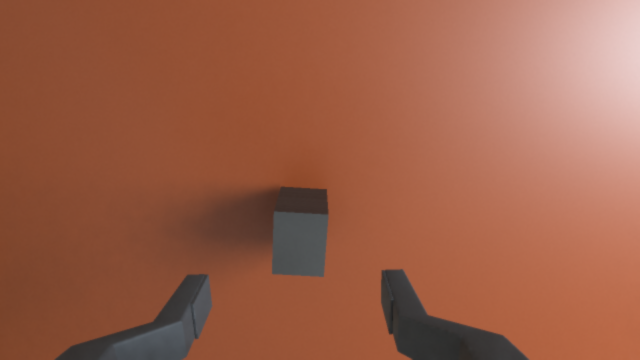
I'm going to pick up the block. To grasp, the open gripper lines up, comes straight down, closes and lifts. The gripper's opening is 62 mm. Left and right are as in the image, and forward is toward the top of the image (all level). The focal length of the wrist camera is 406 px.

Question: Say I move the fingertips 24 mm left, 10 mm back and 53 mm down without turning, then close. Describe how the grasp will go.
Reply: A finger hits the block on the way in.

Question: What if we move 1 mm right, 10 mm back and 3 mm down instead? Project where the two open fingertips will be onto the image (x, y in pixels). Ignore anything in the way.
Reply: (216, 309) and (379, 305)

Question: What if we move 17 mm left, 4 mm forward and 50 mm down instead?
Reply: (200, 224) and (330, 221)
